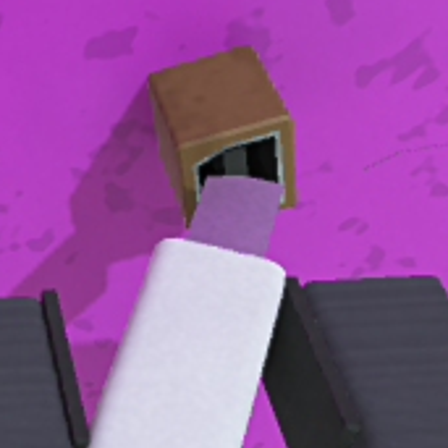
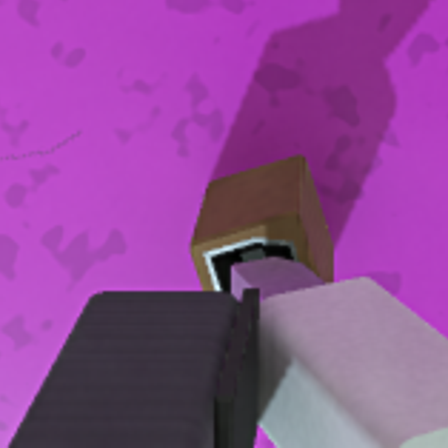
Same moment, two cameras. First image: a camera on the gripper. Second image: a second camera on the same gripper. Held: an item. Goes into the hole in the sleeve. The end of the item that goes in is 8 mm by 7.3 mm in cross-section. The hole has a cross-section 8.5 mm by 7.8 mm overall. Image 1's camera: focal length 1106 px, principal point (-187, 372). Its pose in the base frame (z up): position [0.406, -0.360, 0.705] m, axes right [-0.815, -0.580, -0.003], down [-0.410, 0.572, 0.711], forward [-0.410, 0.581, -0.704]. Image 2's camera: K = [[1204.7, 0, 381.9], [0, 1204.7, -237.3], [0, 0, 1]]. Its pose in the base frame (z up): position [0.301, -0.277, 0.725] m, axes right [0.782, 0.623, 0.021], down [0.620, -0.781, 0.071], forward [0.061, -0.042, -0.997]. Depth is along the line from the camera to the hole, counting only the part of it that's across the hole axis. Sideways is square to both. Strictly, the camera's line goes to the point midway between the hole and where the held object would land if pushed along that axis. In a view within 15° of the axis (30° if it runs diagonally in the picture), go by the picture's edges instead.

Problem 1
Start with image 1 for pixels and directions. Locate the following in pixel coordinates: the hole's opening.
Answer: (238, 178)
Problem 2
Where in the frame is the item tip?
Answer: (238, 204)
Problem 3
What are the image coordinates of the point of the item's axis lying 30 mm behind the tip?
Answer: (167, 427)
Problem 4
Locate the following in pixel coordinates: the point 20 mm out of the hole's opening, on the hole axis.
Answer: (296, 306)
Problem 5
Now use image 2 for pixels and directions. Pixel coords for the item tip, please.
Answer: (267, 299)
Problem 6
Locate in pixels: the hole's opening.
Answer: (260, 284)
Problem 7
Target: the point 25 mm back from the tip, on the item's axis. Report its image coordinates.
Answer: (380, 413)
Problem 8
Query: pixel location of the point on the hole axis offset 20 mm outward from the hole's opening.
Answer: (240, 406)
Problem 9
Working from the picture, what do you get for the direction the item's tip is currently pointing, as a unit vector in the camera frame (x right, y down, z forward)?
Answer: [-0.44, 0.05, 0.90]
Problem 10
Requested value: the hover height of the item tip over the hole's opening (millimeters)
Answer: 3.8 mm
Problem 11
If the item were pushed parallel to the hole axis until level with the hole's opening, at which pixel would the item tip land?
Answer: (269, 279)
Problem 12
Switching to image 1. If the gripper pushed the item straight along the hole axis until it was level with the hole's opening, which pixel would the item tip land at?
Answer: (228, 182)
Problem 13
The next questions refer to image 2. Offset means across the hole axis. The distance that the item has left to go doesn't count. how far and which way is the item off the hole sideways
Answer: 0.9 mm right
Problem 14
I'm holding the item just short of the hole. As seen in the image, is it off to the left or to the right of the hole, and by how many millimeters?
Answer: To the right, 0.9 mm
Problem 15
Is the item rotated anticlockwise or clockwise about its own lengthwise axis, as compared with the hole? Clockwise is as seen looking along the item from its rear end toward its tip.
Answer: clockwise
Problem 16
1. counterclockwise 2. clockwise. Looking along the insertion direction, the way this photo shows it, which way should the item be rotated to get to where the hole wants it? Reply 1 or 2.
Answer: 1
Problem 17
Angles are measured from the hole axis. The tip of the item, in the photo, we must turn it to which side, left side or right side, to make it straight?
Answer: right
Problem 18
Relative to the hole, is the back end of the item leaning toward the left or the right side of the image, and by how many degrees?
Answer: Toward the right side, 23.3 degrees
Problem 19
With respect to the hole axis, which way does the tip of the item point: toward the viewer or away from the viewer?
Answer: away
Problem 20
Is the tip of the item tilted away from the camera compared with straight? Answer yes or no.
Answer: yes
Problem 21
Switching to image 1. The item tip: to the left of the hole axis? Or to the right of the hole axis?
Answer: left
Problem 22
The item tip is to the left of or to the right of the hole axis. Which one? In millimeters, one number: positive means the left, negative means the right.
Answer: 1.1
